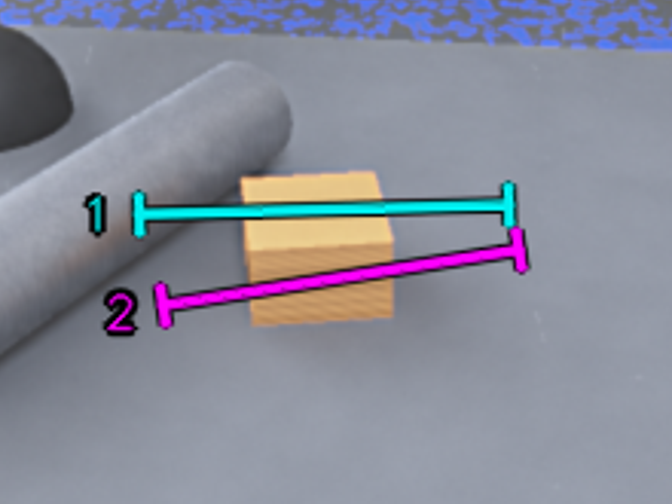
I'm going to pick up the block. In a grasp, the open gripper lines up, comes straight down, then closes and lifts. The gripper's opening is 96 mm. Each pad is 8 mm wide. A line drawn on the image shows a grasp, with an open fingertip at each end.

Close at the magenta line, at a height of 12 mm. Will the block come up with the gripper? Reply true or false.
true
